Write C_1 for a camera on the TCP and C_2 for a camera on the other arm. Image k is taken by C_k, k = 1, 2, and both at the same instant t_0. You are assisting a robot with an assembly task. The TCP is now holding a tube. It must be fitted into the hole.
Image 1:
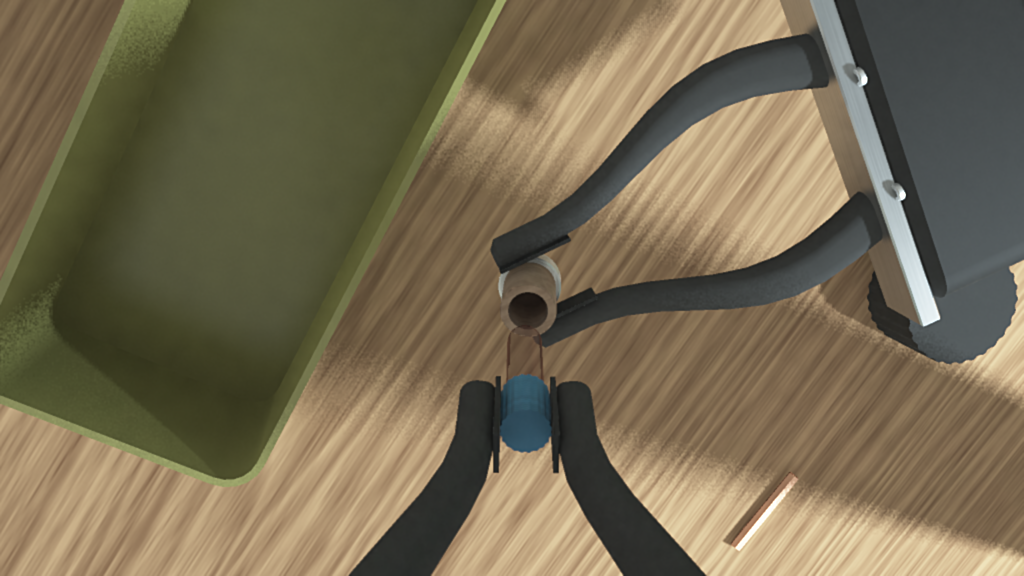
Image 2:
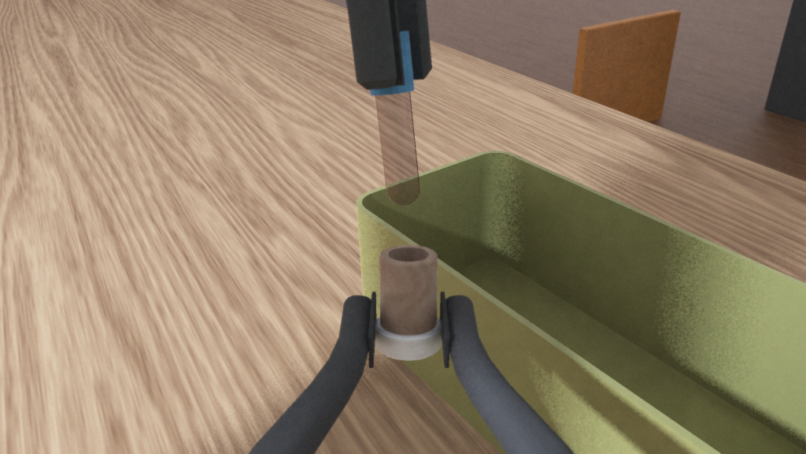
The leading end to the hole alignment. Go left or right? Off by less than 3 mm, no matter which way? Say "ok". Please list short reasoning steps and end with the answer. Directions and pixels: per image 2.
Leading end at (404, 204), hole at (408, 254)
Gap along the axis ≈ 13.2 mm
Pushed straight in, it lands at (404, 252)
Its miss has a component of 3.8 px left
Scale that way ≈ 3.81 px/mm
Offset = 3.8 / 3.81 = 1.0 mm
Final answer: ok
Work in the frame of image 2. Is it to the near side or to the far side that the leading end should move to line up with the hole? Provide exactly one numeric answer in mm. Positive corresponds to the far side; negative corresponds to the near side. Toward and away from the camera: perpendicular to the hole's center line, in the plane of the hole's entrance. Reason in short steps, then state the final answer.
Image 2: leading end at (404, 204), hole at (408, 254)
Image 1: leading end at (524, 334), hole at (528, 310)
Let g be the gap along the axis, d the offset away from image 2's camera, and s the offset to the right in image 2
s ≈ -1.0 mm
In image 2 it looks 12.8 mm out along the axis: 0.94 g + 0.35 d = 12.8
In image 1 it looks -0.5 mm across the axis (right is positive): -0.88 d - 0.47 s = -0.5
Solving: g = 13.2 mm, d = 1.1 mm
Final answer: -1.1
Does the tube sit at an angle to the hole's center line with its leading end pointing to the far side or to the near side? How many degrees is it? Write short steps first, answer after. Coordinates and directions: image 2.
If it were straight, the tube would be seen about 74° from end-on
It's seen about 75° from end-on
Its back end leans 75 - 74 = 1° to the far side, so its leading end points to the near side
Final answer: 1° to the near side
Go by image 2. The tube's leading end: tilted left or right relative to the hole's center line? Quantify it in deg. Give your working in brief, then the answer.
Leading end at (404, 204)
20 mm back along its center line: (396, 126)
If it were straight, that would be at (405, 126)
The difference has a component of 8.7 px left
At about 4.04 px/mm, that's 8.7 / 4.04 = 2.2 mm
Its back end leans asin(2.2 / 20) = 6° that way, so its leading end points right
Final answer: 6° right
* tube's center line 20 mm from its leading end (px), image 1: (524, 375)
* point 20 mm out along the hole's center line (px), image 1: (526, 339)
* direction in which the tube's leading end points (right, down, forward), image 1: [0.01, -0.42, 0.91]
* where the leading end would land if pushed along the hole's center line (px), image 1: (525, 315)
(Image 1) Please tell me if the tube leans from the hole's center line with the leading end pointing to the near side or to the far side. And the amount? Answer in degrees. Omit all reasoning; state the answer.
6° to the near side
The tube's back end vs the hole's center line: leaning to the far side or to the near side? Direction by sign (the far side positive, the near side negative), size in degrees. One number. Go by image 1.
6
